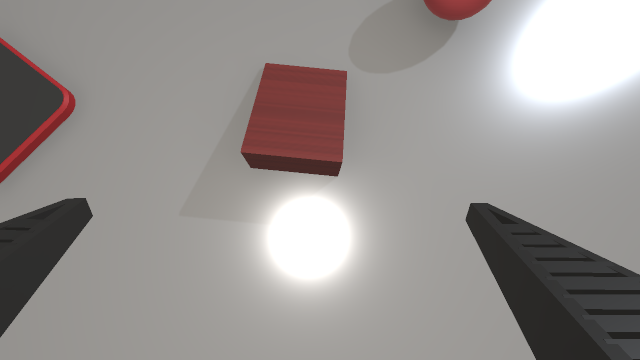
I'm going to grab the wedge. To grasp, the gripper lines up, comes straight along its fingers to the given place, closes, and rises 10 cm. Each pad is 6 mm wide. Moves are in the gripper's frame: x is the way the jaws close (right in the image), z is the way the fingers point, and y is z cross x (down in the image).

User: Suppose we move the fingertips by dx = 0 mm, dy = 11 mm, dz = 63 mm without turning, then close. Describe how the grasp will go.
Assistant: The fingers miss it, and close on air.
